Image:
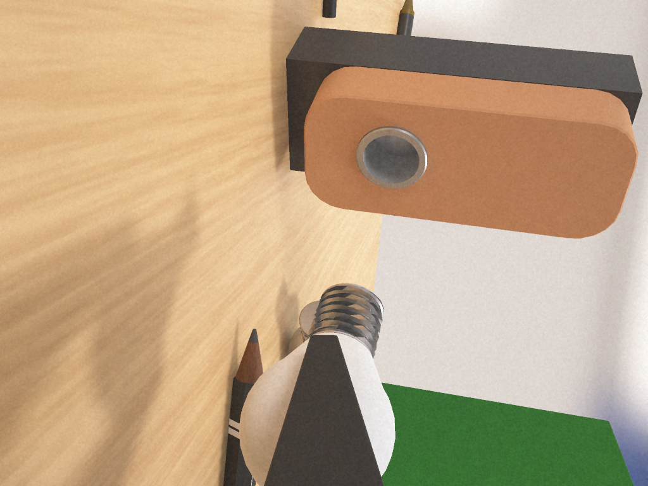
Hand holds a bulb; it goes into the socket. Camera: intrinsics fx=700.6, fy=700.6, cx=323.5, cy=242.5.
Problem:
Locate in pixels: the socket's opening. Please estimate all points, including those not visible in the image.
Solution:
(391, 160)

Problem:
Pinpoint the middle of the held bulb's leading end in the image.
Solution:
(352, 304)

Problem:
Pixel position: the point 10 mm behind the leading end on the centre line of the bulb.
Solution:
(342, 341)

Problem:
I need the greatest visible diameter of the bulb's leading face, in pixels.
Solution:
64 px

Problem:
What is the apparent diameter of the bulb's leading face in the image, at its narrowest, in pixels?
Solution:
43 px

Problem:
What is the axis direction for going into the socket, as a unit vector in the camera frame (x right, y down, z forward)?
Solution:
[0.21, -0.63, 0.75]

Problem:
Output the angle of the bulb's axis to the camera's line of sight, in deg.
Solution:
48°

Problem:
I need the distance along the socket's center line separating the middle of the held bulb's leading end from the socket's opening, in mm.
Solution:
56.6 mm

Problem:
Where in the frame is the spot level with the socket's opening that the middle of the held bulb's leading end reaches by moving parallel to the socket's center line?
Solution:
(390, 159)

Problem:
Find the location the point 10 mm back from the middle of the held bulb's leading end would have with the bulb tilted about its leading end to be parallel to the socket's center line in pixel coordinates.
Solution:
(343, 339)

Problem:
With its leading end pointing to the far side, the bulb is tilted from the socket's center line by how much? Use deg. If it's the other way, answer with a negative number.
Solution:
-2

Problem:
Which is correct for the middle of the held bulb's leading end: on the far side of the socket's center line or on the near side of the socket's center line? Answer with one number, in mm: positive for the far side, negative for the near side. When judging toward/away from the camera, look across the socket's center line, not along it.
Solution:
-0.3
